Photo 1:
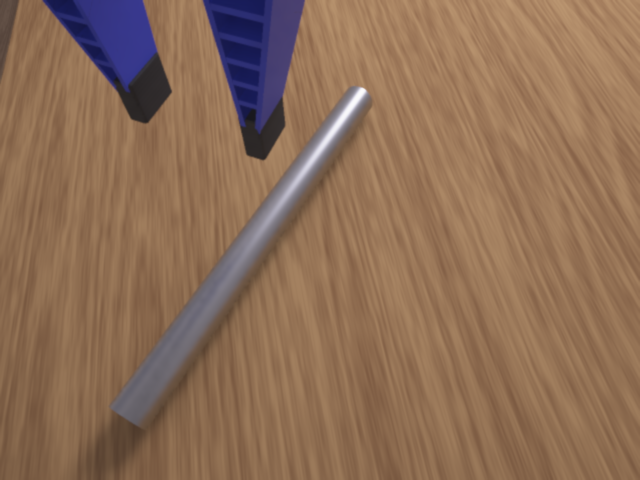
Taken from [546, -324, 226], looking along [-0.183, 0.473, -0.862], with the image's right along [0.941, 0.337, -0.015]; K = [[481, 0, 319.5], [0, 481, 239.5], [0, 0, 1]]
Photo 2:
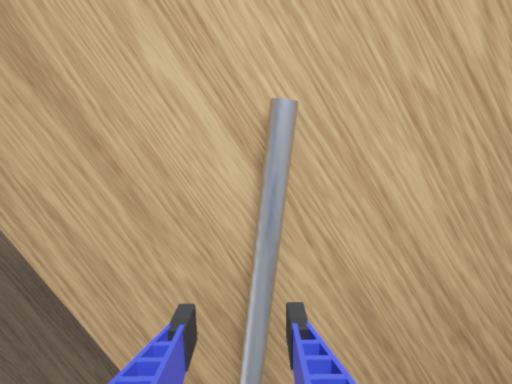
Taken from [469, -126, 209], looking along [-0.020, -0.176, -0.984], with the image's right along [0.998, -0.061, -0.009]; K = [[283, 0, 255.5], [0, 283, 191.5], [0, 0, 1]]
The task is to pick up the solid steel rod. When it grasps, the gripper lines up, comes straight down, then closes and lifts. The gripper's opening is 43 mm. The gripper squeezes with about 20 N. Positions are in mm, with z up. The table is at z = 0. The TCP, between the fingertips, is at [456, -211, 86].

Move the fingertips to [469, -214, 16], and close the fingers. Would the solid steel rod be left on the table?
Yes.

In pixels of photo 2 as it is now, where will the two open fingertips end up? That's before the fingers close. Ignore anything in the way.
[236, 264] and [295, 263]

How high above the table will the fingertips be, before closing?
16 mm
